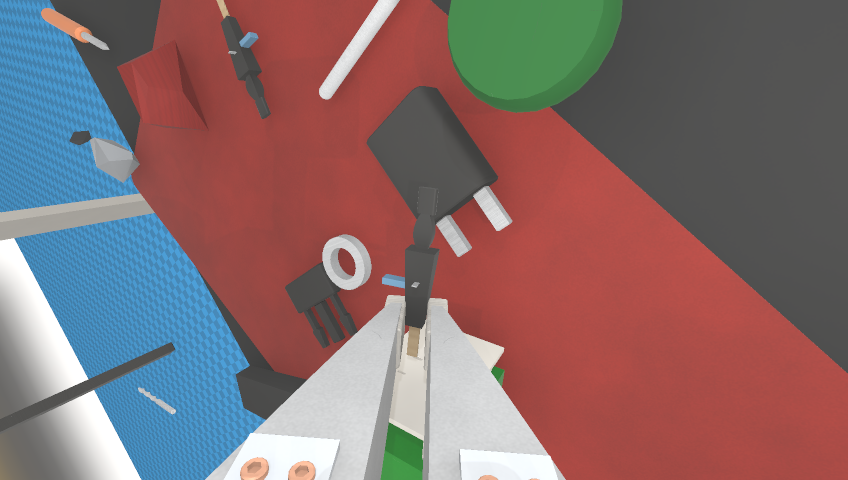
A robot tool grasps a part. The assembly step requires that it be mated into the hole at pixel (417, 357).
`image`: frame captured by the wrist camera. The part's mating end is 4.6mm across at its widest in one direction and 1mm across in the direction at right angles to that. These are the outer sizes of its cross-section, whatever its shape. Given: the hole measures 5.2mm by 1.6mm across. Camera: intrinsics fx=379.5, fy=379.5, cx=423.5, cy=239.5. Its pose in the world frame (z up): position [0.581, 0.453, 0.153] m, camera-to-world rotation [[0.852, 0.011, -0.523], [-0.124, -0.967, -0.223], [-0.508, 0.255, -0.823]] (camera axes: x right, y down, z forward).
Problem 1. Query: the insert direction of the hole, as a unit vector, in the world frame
[-0.22, -0.98, 0.00]
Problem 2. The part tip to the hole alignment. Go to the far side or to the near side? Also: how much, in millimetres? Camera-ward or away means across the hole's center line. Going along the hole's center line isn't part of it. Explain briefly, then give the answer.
Leading end at [412, 355], hole at [417, 357]
Gap along the axis ≈ 4.0 mm
Pushed straight in, it lands at [411, 363]
Its miss has a component of 6.3 px to the near side
Scale that way ≈ 1.49 px/mm
Offset = 6.3 / 1.49 = 4.2 mm
Final answer: Far side, 4.2 mm
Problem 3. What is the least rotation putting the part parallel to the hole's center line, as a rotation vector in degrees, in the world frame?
[4, -1, 0]
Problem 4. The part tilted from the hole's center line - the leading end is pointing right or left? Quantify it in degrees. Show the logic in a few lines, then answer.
Leading end at [412, 355]
50 mm back along its center line: [423, 240]
If it were straight, that would be at [419, 242]
The difference has a component of 4.3 px right
At about 2.67 px/mm, that's 4.3 / 2.67 = 1.6 mm
Its tail end leans asin(1.6 / 50) = 2° that way, so its leading end points left
Final answer: Left, 2 degrees
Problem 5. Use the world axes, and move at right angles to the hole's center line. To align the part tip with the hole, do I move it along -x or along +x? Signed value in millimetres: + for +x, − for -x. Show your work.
Move right ≈ 2.2 mm, along [0.85, -0.19, -0.49]
Move to the far side ≈ 4.2 mm, along [-0.48, 0.11, -0.87]
x: 2.2 × 0.85 + 4.2 × -0.48 = -0.1 mm
Final answer: -0.1
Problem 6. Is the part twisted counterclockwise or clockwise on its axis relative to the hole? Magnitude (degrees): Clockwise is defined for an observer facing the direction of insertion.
Can't tell exactly from this view: somewhere between 4 degrees counterclockwise and 39 degrees counterclockwise. A closer look or another angle would help.
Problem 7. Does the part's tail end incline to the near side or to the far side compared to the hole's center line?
Far side
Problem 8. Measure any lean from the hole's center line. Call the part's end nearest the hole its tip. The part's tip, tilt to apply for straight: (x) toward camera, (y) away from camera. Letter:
y
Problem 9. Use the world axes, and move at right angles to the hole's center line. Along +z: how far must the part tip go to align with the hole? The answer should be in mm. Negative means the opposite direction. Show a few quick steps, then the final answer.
Move right ≈ 2.2 mm, along [0.85, -0.19, -0.49]
Move to the far side ≈ 4.2 mm, along [-0.48, 0.11, -0.87]
z: 2.2 × -0.49 + 4.2 × -0.87 = -4.7 mm
Final answer: -4.7
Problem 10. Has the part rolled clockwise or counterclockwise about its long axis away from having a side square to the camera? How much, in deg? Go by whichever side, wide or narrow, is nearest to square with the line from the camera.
Can't tell exactly from this view: somewhere between 20 degrees clockwise and 16 degrees counterclockwise. I'd look again from closer, or from another side.
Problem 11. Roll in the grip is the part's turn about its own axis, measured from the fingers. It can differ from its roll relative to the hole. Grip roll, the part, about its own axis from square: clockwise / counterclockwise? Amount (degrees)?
Hard to tell from this view: somewhere between 30 degrees clockwise and 5 degrees counterclockwise. I'd look again from closer, or from another side.
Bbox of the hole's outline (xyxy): [410, 354, 423, 360]
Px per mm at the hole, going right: 2.3
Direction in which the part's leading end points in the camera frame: [-0.10, 0.96, 0.27]
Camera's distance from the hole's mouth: 17.0 cm
